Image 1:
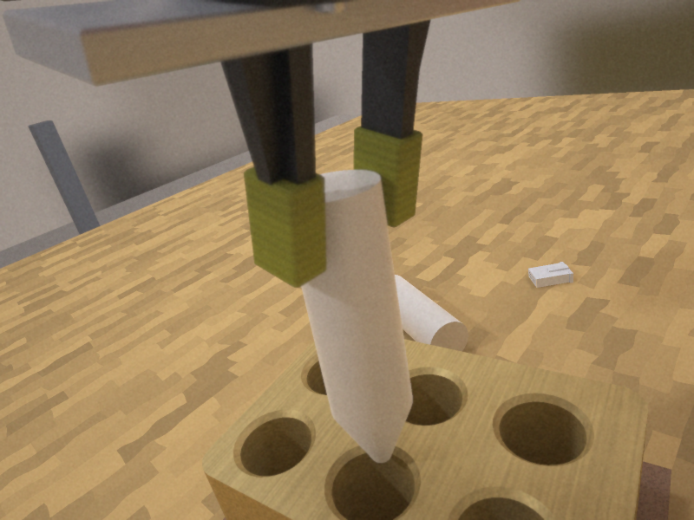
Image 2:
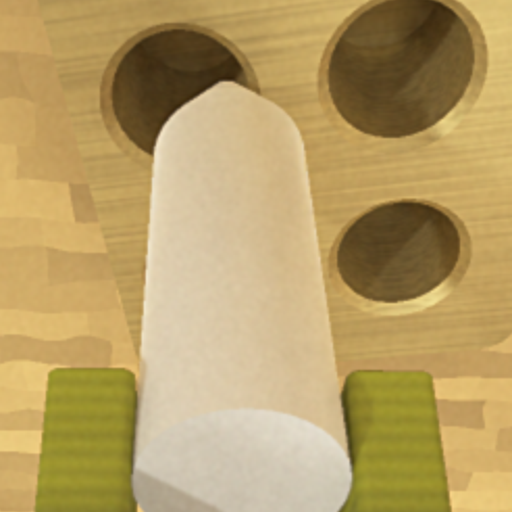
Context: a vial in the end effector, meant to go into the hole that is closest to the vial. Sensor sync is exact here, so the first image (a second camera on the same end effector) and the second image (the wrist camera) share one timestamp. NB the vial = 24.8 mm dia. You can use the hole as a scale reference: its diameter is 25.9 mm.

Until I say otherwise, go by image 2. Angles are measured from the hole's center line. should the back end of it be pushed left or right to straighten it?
left

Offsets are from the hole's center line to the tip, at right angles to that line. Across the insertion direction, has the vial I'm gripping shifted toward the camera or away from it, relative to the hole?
It has shifted toward the camera.

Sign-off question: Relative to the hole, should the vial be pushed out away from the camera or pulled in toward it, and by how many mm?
Out away from the camera, 3.0 mm

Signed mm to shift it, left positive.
8.4 mm

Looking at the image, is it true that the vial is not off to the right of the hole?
No
